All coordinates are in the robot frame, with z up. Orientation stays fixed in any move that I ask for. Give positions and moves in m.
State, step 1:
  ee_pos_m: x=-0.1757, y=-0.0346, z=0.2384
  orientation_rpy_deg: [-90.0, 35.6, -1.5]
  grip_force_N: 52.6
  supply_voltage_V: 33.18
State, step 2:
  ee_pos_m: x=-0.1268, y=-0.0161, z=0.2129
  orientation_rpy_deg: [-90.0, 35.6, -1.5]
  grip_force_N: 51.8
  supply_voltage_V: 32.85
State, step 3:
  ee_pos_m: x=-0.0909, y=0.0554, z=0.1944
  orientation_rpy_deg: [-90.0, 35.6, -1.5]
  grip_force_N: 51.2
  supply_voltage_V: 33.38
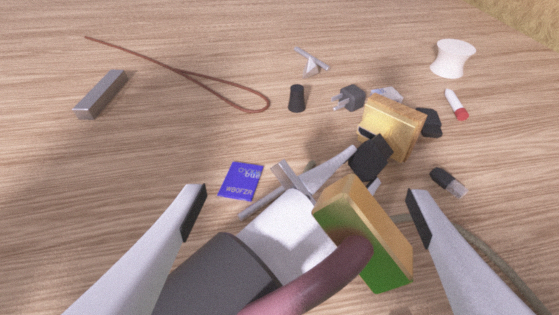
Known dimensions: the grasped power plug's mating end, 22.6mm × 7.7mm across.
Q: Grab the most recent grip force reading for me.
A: 51.2 N
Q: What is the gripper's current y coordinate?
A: 0.0554 m
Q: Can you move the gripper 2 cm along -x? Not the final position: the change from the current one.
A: x=-0.0200, y=0.0000, z=0.0000
